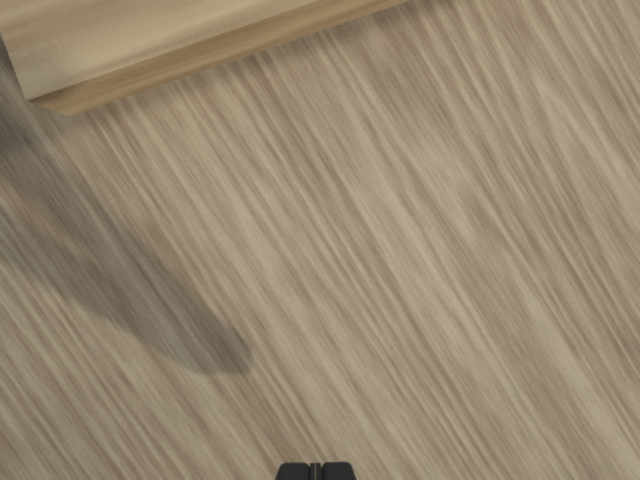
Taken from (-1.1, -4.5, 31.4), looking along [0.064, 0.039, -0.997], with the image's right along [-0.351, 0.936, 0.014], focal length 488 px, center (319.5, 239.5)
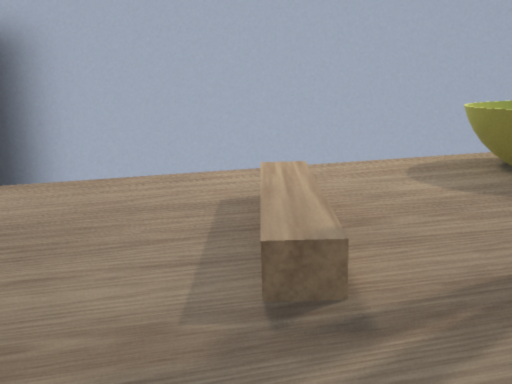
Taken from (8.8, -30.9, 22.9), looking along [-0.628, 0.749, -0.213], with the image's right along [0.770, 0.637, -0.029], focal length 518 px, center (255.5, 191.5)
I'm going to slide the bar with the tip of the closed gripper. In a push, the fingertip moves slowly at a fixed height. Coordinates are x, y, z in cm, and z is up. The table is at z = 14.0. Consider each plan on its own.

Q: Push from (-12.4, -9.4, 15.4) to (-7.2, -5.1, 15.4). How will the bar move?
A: It slides, and turns clockwise by about 20° (seen from above).

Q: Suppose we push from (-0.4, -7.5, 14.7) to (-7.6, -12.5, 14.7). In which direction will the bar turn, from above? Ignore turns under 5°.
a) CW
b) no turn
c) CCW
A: a

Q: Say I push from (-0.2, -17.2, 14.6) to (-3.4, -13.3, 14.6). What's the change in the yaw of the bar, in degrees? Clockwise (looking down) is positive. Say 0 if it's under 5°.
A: 0

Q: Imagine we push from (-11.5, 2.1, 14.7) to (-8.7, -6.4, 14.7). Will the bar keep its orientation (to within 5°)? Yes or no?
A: No

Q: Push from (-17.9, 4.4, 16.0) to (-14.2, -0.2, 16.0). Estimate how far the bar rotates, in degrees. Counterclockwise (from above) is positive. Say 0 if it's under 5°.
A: 0

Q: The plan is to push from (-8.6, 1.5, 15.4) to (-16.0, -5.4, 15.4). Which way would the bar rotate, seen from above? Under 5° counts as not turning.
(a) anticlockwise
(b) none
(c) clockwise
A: a
